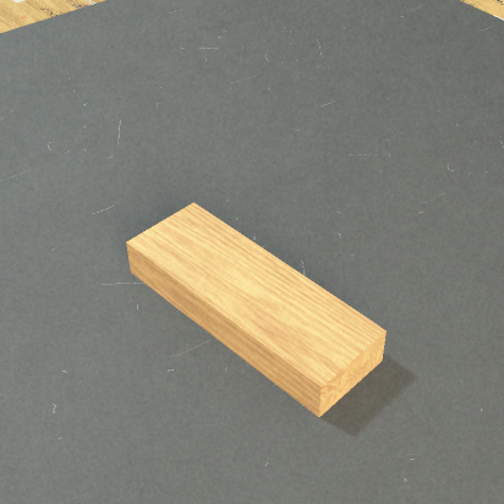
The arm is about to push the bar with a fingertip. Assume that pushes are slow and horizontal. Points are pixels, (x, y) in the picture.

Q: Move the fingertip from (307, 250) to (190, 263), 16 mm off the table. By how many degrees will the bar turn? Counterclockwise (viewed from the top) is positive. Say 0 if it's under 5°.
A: 27
